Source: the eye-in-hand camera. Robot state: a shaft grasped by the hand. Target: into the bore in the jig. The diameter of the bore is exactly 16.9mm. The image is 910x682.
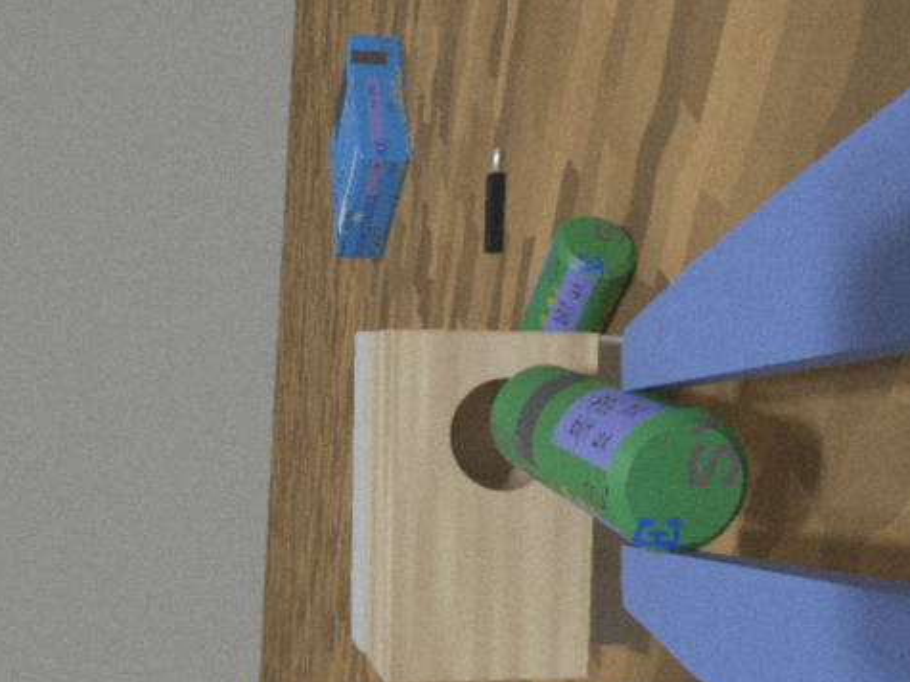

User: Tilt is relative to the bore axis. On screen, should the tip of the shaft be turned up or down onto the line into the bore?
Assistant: down
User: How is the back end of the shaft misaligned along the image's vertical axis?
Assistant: Tilted down
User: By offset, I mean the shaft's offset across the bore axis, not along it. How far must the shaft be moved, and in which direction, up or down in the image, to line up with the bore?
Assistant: 3.2 mm down
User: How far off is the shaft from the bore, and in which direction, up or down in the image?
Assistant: 3.2 mm up
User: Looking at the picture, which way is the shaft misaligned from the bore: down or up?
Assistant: Up
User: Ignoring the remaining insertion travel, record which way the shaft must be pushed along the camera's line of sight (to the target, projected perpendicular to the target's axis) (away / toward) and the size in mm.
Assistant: Toward, 1.2 mm
